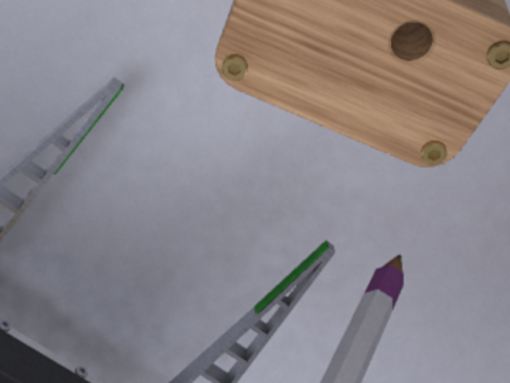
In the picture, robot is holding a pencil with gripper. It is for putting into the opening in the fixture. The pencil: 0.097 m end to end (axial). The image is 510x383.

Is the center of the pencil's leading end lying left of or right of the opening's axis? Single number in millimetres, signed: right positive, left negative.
-6.9
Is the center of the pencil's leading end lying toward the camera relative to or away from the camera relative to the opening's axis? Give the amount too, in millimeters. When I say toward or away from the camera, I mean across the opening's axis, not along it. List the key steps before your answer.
Leading end at [399, 255], opening at [411, 42]
Gap along the axis ≈ 13.7 mm
Pushed straight in, it lands at [397, 221]
Its miss has a component of 174.7 px away from the camera
Scale that way ≈ 3.76 px/mm
Offset = 174.7 / 3.76 = 46.5 mm
Answer: away, 46.5 mm
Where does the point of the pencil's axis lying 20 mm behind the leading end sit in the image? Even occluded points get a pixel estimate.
[376, 306]
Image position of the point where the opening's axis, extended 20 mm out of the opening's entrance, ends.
[417, 84]
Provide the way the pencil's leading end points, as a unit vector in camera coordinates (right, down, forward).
[0.44, -0.57, 0.69]
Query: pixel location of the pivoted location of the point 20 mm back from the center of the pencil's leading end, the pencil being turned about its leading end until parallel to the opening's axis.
[403, 312]
